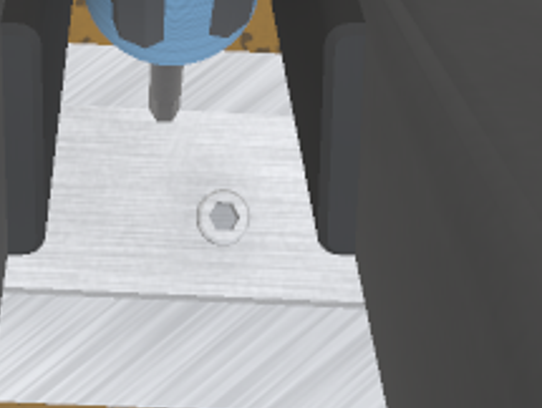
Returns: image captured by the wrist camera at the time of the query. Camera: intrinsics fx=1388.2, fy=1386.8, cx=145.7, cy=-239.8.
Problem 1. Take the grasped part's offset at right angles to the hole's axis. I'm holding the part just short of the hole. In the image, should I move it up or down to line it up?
down
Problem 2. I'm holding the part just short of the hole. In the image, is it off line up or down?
up
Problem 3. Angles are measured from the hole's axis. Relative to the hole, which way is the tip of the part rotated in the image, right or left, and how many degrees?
Right, 2.8 degrees
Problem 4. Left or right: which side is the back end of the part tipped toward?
Left
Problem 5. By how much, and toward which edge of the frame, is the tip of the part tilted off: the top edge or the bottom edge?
4.3° toward the bottom edge
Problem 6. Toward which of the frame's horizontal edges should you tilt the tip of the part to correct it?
Toward the top edge
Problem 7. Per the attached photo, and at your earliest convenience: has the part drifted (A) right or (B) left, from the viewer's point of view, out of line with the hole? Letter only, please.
B
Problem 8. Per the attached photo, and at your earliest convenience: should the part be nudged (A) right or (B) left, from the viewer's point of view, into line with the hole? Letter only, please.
A
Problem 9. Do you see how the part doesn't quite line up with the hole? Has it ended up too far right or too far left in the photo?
It's ended up too far left.
